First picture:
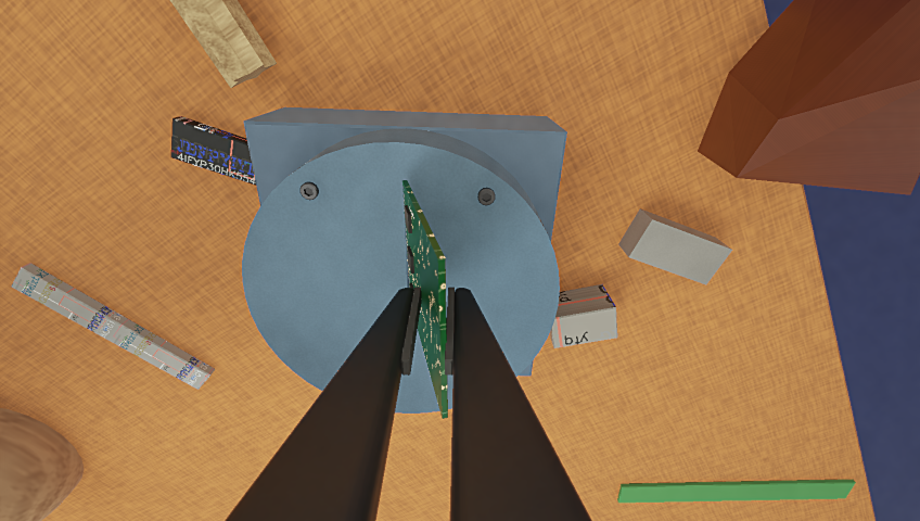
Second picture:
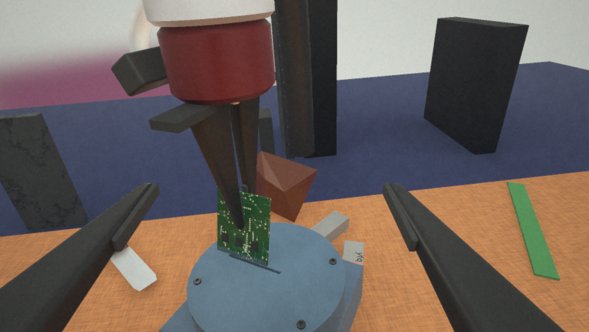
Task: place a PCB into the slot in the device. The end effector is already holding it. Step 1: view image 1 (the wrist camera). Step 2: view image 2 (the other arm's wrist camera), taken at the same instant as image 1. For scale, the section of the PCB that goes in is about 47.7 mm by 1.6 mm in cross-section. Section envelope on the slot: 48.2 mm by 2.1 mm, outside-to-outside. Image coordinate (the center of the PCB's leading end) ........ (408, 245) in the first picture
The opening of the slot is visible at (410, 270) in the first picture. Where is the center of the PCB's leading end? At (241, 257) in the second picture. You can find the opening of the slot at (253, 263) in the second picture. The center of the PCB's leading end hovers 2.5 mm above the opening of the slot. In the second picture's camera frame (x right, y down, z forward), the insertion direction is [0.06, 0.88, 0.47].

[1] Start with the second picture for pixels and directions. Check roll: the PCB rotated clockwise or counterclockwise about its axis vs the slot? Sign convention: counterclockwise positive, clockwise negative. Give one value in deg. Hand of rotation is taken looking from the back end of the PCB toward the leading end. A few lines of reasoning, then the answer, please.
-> Across its leading end, its midline runs from (218, 249) to (266, 265)
Matched to the slot, that would run from (218, 249) to (266, 266)
So it's rolled about 2° counterclockwise
=> 2
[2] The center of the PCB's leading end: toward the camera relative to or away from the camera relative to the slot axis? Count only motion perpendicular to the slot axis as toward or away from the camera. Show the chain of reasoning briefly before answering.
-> The second picture: leading end at (241, 257), slot at (253, 263)
The first picture: leading end at (408, 245), slot at (410, 270)
Let g be the gap along the axis, d the offset away from the second picture's camera, and s the offset to the right in the second picture
s ≈ -8.6 mm
In the second picture it looks 6.6 mm out along the axis: 0.71 g + 0.7 d + 0.02 s = 6.6
In the first picture it looks -8.2 mm out along the axis: 0.49 g - 0.69 d + 0.53 s = -8.2
Solving: g = 2.5 mm, d = 7.1 mm
=> Away
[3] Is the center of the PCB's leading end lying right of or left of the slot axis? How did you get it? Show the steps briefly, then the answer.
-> Leading end at (241, 257), slot at (253, 263)
Gap along the axis ≈ 2.5 mm
Pushed straight in, it lands at (242, 259)
Its miss has a component of 10.8 px left
Scale that way ≈ 1.26 px/mm
Offset = 10.8 / 1.26 = 8.6 mm
=> Left
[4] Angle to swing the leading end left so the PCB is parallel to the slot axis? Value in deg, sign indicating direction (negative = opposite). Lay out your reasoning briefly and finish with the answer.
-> Leading end at (241, 257)
50 mm back along its center line: (243, 199)
If it were straight, that would be at (232, 207)
The difference has a component of 11.5 px right
At about 1.35 px/mm, that's 11.5 / 1.35 = 8.5 mm
Its back end leans asin(8.5 / 50) = 10° that way, so its leading end points left
=> -10
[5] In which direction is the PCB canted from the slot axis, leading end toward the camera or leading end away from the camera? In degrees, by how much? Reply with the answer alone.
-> Toward, 11 deg
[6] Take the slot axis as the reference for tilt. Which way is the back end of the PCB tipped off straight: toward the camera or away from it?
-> The back end is tipped away from the camera.
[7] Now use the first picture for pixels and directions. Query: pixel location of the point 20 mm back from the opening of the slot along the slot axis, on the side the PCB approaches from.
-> (404, 299)
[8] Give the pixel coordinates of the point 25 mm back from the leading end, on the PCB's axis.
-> (420, 281)
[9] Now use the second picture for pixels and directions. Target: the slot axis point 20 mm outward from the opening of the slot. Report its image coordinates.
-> (250, 244)
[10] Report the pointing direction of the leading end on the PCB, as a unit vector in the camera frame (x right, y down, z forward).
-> [-0.06, 0.96, 0.26]
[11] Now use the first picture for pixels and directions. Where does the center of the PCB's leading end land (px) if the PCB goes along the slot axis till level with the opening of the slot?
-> (409, 242)
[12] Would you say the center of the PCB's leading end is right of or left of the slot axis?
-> Left
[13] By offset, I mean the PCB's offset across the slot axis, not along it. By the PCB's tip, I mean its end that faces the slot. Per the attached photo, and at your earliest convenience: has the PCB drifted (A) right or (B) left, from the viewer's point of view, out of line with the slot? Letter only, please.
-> B
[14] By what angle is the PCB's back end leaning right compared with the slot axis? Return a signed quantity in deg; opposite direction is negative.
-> 14
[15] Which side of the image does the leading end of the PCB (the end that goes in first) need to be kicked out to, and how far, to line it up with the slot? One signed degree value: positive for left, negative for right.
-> -14°
